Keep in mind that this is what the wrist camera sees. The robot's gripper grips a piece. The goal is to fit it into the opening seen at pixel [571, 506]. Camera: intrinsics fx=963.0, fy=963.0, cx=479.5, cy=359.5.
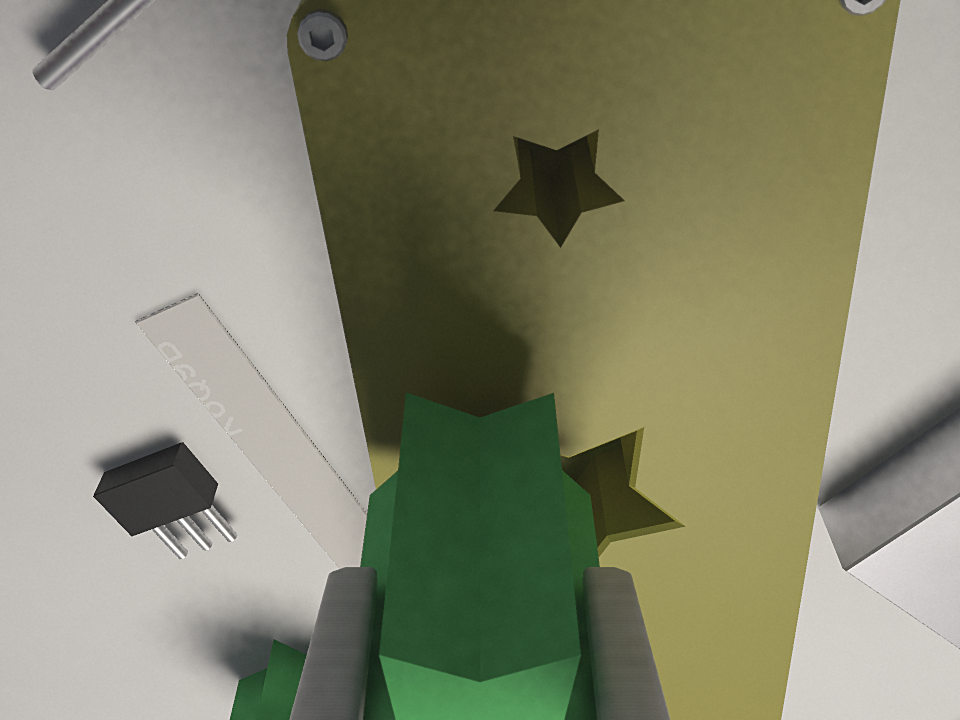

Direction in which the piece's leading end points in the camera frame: [0.00, -0.58, 0.81]
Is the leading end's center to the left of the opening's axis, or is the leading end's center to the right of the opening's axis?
Left
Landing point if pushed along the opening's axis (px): [479, 440]
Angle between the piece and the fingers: 0.0°
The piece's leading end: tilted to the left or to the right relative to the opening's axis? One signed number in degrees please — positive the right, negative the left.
0.0
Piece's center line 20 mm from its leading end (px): [479, 553]
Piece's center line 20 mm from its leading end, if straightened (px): [479, 553]
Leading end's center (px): [479, 468]
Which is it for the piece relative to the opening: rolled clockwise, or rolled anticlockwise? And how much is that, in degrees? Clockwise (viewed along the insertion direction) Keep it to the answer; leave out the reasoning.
Clockwise, 4.8°
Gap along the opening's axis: 7.6 mm
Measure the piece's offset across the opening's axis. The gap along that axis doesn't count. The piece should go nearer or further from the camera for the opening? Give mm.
Further, 18.0 mm.
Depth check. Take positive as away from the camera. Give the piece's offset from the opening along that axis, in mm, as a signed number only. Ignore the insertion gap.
-18.0
